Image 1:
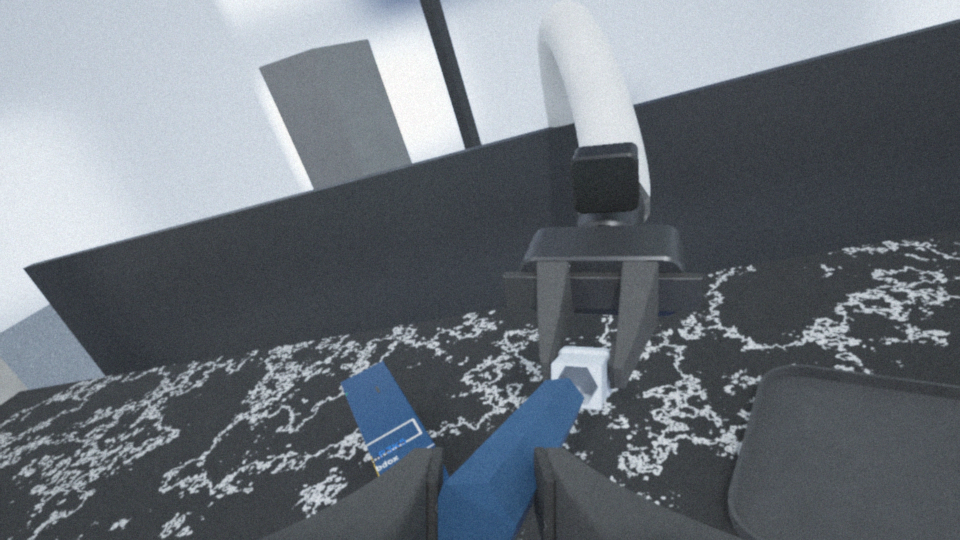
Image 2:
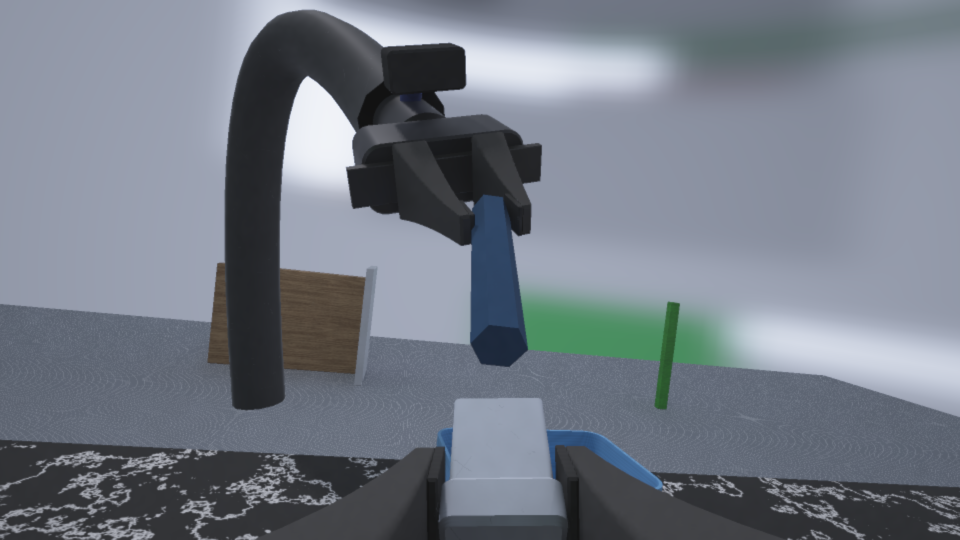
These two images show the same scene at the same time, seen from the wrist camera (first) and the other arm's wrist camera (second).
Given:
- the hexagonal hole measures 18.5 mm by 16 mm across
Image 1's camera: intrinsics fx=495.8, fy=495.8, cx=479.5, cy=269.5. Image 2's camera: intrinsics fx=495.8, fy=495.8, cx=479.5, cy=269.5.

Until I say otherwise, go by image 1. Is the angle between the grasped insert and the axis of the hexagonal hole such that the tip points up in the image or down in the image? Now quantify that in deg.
Down, 2°
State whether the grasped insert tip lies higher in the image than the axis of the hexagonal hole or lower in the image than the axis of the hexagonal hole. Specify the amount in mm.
Higher, 1.7 mm
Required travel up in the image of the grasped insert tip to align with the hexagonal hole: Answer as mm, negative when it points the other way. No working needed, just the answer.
-1.7
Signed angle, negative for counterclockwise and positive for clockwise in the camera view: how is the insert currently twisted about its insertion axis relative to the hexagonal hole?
-10°
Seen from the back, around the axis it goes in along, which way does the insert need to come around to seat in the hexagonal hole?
Clockwise
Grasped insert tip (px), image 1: x=560, y=399
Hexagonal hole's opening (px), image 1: x=576, y=385
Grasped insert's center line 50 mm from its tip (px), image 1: x=528, y=444
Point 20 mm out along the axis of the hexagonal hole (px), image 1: x=567, y=398
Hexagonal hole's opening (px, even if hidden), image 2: x=498, y=425
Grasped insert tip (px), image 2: x=499, y=346
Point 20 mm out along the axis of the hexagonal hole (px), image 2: x=496, y=371
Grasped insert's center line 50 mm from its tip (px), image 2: x=493, y=261
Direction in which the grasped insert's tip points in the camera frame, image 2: [0.01, 0.52, -0.85]
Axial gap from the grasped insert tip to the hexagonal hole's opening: 28.8 mm
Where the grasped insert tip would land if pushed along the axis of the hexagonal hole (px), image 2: x=502, y=420
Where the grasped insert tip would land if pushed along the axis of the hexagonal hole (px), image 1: x=573, y=381
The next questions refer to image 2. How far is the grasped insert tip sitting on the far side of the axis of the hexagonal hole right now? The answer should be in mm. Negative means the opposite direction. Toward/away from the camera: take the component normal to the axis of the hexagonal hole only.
-1.7
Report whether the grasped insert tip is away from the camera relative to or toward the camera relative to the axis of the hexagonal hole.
Toward
